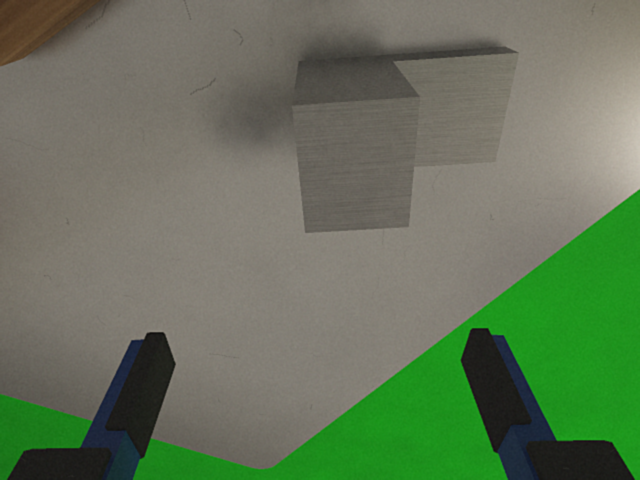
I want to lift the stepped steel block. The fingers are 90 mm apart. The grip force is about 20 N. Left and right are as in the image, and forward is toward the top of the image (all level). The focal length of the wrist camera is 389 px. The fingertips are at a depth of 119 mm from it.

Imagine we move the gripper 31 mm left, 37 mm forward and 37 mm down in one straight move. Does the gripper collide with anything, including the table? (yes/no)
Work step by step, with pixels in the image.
Path of the gripper's tip: [318, 346] to [220, 182]
Height above the table: 85 mm to 48 mm
After 48 mm, a finger hits the stepped steel block at [398, 196].
Answer: yes
